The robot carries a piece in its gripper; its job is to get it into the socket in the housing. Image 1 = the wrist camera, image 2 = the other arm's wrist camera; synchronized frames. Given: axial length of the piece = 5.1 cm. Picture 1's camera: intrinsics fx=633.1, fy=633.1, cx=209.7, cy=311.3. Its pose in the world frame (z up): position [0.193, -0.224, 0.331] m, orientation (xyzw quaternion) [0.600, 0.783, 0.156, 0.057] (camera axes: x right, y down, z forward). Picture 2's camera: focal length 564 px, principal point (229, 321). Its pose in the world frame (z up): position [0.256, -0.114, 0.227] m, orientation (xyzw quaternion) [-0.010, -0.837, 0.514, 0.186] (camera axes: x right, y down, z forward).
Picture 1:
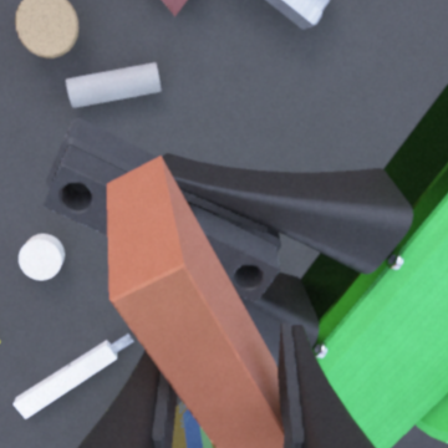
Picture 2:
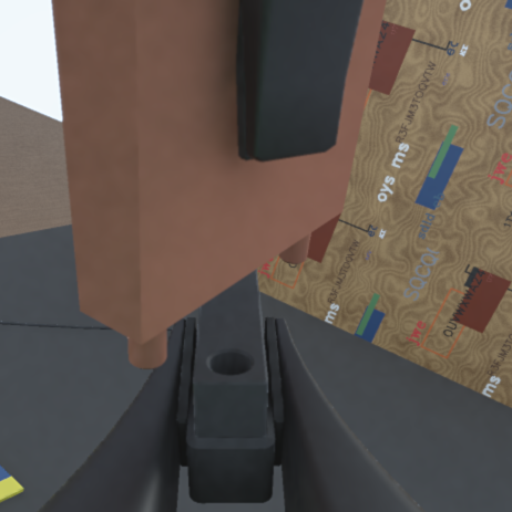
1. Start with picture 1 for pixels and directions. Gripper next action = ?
Tilt the piece's tail end 7° left, pivoting on its leading end. Twist it 36° counterclockwise, as seen from its tail end. Shift the piece 6.8 mm left and 3.2 mm towards the camera. Then guide it straight in.

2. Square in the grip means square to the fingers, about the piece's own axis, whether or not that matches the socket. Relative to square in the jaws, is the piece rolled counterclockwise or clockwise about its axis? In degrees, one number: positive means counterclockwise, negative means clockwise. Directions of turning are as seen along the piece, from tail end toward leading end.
25

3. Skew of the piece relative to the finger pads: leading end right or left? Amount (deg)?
Left, 10°
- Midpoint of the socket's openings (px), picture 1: (166, 239)
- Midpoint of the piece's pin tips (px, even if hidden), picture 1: (194, 259)
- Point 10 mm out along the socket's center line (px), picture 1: (164, 261)
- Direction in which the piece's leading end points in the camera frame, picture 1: [-0.14, -0.57, 0.81]
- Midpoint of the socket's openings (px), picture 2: (230, 299)
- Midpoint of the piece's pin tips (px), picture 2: (230, 301)
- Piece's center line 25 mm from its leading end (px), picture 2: (242, 170)
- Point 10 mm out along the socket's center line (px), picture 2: (230, 252)
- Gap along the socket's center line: 3.3 mm
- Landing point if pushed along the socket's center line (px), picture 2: (230, 317)
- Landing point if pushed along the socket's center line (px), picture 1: (194, 252)

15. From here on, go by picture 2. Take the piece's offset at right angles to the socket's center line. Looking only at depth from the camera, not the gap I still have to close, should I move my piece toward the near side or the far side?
Toward the far side.

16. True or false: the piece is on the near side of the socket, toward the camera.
True
